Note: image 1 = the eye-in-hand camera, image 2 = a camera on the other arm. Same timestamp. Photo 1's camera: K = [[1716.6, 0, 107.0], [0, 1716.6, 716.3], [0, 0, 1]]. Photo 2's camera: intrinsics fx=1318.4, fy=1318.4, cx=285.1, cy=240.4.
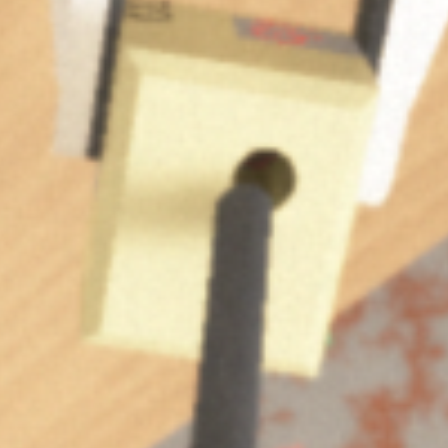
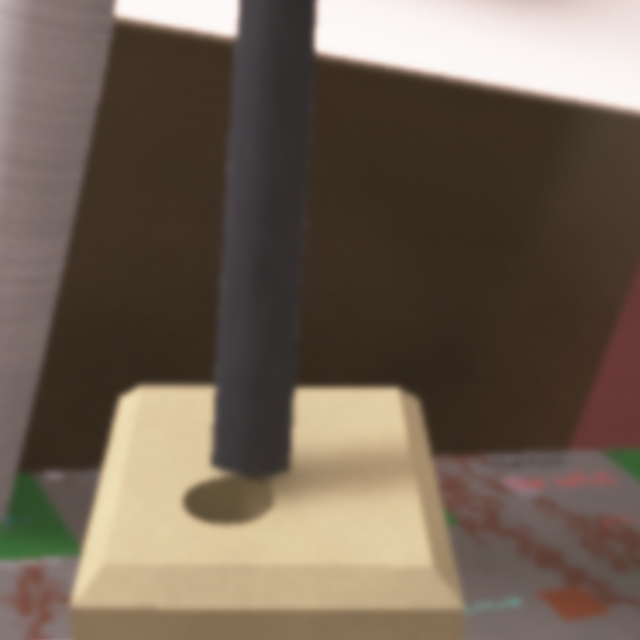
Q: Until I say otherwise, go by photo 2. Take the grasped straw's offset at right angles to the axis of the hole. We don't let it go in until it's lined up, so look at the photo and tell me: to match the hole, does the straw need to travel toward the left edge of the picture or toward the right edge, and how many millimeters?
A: Toward the left edge, 1.8 mm

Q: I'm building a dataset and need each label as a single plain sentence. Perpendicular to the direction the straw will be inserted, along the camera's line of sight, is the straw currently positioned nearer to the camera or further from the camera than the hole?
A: It is positioned further from the camera.

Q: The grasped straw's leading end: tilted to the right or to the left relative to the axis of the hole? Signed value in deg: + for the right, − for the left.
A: -4

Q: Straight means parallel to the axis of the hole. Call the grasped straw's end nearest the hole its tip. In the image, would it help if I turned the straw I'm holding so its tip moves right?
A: Yes

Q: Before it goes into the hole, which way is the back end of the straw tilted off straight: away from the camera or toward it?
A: The back end is tilted 19° away from the camera.

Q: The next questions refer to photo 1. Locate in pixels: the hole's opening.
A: (264, 180)

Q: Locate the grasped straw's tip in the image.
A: (244, 210)

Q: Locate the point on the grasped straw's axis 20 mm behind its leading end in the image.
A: (234, 326)

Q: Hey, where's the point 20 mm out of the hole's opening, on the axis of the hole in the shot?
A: (280, 237)

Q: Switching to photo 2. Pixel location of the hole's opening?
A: (228, 500)

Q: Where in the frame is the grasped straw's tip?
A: (250, 466)

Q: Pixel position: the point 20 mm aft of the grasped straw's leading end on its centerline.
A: (265, 216)

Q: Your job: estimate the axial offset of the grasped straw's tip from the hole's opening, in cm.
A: 0.12 cm

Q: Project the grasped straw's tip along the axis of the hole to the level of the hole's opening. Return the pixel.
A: (250, 480)

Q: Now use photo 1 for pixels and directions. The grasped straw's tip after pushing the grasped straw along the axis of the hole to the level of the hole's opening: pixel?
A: (243, 206)

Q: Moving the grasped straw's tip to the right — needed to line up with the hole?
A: yes

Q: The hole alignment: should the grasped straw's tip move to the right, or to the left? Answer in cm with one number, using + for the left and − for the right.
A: -0.29
